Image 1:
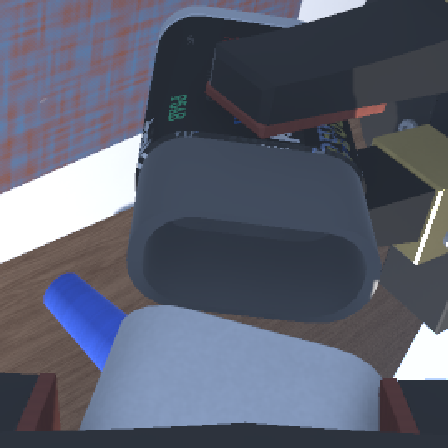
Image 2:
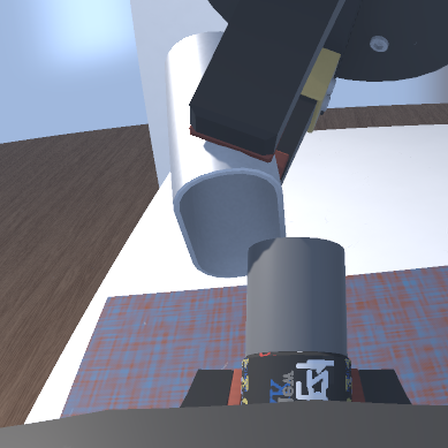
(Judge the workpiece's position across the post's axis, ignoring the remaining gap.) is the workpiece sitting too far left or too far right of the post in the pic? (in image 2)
too far left

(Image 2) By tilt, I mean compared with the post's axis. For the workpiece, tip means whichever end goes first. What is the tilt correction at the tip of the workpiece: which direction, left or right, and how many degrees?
Left, 10°

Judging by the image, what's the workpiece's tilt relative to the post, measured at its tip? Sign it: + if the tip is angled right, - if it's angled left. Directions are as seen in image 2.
10°

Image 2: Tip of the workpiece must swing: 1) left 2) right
1

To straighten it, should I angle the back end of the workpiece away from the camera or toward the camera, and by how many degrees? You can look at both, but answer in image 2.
Toward the camera, 12 degrees
